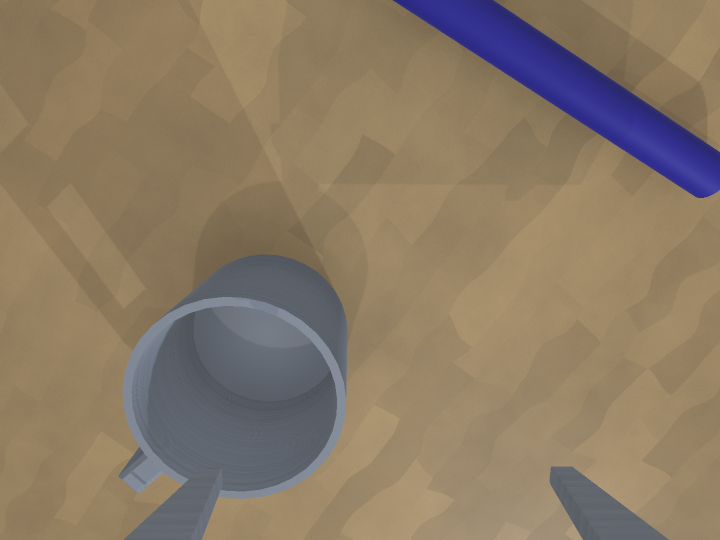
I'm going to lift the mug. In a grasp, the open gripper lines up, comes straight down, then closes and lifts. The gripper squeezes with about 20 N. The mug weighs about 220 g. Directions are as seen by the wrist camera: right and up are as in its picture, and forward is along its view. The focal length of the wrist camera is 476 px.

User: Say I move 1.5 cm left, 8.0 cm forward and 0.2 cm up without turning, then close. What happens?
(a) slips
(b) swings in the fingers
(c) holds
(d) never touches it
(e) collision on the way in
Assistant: c

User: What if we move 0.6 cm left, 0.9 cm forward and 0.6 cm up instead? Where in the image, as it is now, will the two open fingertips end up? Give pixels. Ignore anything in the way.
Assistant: (210, 442) and (517, 441)

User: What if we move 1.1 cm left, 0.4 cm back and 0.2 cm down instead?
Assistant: (176, 489) and (514, 487)

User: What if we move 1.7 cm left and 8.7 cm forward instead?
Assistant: (239, 393) and (437, 392)
